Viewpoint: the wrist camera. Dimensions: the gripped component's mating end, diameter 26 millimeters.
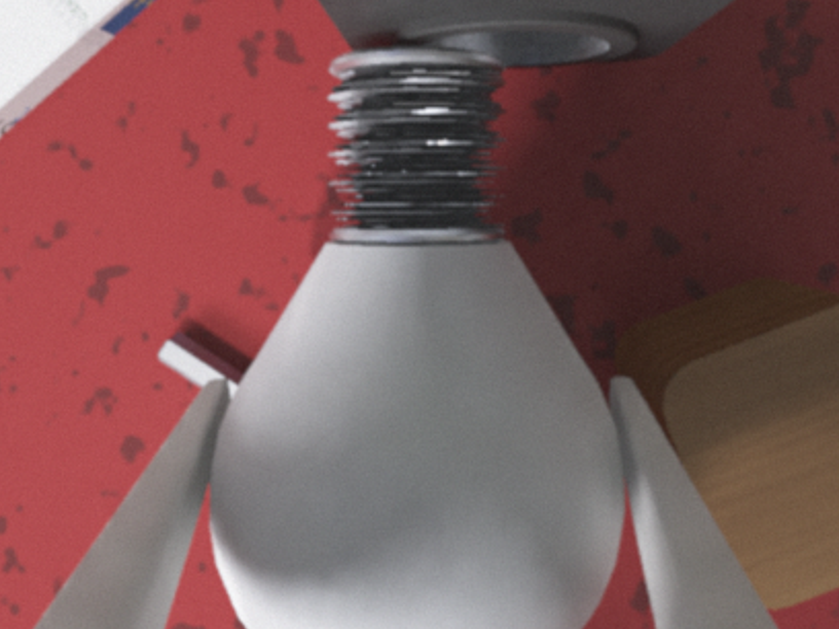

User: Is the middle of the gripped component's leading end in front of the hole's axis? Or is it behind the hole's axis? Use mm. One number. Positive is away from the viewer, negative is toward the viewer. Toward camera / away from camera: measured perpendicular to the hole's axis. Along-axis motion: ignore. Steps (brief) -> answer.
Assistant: Leading end at (417, 61), hole at (514, 49)
Gap along the axis ≈ 1.3 mm
Pushed straight in, it lands at (417, 52)
Its miss has a component of 1.6 px away from the viewer
Scale that way ≈ 1.26 px/mm
Offset = 1.6 / 1.26 = 1.3 mm
So: 1.3

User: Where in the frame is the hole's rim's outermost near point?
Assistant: (520, 30)

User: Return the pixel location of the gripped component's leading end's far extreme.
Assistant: (421, 73)

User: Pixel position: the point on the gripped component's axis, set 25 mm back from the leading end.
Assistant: (418, 235)

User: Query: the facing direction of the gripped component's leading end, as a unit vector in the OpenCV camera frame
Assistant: [0.00, -1.00, 0.05]

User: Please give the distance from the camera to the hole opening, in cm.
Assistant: 12.3 cm

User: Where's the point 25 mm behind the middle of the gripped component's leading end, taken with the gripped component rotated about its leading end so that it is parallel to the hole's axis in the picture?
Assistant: (418, 235)

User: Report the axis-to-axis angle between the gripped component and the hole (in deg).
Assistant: 0
